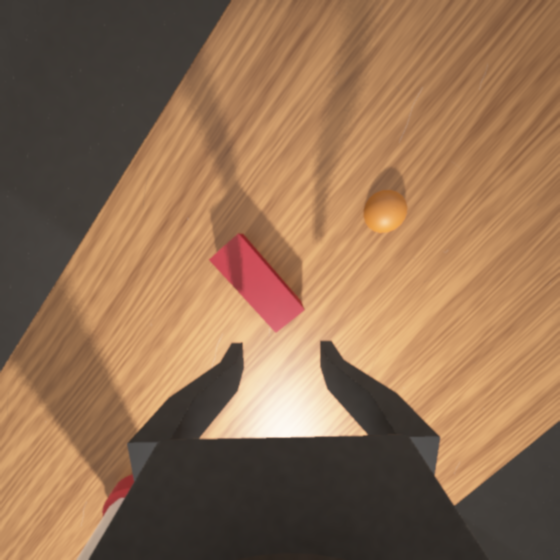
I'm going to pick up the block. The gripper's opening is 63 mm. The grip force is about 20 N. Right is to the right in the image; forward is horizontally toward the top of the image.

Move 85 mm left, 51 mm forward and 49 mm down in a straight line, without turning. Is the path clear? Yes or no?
No
